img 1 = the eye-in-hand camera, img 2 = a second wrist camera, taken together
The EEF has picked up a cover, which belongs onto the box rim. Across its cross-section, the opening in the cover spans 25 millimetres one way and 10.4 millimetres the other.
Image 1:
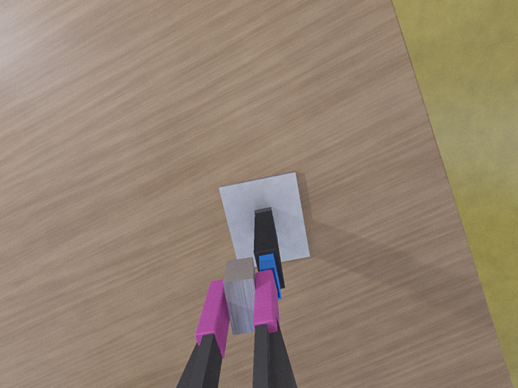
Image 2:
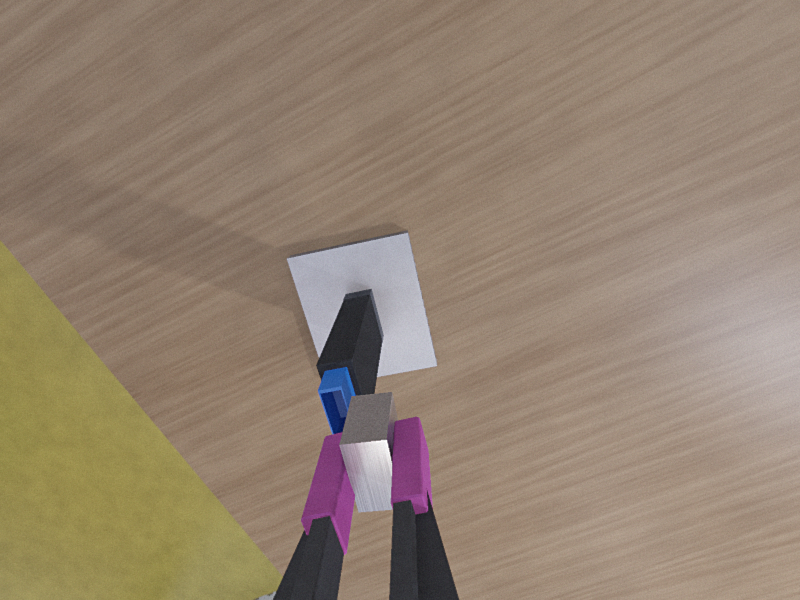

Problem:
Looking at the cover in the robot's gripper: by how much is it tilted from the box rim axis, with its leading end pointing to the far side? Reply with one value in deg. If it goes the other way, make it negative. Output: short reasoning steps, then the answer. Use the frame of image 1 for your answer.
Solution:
Leading end at (243, 281)
20 mm back along its center line: (243, 301)
If it were straight, that would be at (242, 303)
The difference has a component of 2.1 px to the near side
At about 1.68 px/mm, that's 2.1 / 1.68 = 1.2 mm
Its back end leans asin(1.2 / 20) = 3° that way, so its leading end points to the far side
Answer: 3
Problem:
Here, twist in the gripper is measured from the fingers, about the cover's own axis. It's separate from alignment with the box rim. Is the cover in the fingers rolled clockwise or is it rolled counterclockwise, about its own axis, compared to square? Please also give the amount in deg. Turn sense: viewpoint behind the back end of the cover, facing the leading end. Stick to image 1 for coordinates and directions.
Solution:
Clockwise, 5°
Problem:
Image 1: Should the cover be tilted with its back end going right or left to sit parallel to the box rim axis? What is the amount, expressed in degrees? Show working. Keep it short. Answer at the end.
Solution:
Leading end at (243, 281)
20 mm back along its center line: (243, 301)
If it were straight, that would be at (242, 303)
The difference has a component of 1.0 px right
At about 1.95 px/mm, that's 1.0 / 1.95 = 0.5 mm
Its back end leans asin(0.5 / 20) = 1° that way, so its leading end points left
Answer: Left, 1°
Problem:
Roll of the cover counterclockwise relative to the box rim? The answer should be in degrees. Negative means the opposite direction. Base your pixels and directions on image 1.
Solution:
-3
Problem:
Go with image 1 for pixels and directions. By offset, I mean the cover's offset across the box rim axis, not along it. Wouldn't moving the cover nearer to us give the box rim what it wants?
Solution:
No
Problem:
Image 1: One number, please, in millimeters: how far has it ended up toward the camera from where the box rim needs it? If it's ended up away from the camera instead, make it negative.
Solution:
+3.0 mm
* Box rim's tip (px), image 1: (270, 283)
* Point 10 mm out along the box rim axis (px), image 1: (271, 293)
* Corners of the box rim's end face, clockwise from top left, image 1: (259, 267), (274, 265), (281, 299), (267, 301)
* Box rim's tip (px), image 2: (338, 415)
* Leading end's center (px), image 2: (379, 425)
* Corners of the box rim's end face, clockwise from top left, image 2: (317, 390), (341, 386), (357, 438), (334, 442)
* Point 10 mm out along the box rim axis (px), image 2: (333, 431)
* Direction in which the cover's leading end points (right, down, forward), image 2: [0.04, -0.42, 0.91]
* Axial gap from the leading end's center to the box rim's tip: 2.5 mm
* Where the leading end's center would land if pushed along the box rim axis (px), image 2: (379, 421)
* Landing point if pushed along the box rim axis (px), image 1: (244, 279)
